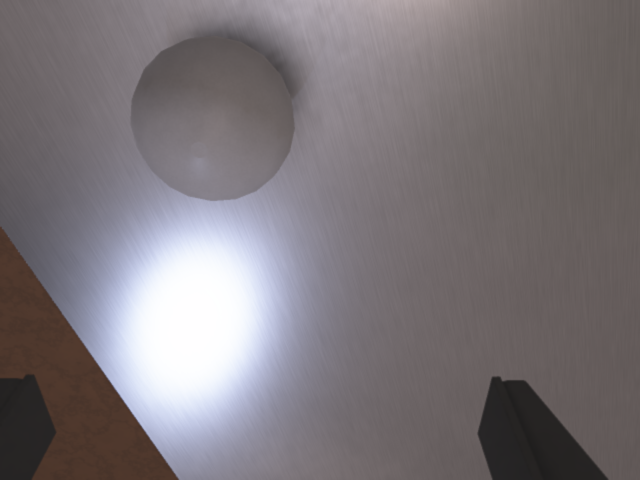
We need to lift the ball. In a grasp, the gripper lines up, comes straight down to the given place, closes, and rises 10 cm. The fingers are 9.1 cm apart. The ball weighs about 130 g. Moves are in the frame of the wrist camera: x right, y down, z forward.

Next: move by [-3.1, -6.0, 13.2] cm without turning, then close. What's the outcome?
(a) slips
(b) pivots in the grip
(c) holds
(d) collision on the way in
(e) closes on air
a

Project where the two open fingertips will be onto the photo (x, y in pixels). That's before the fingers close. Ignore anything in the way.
[131, 185] and [326, 186]

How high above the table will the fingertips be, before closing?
5.2 cm
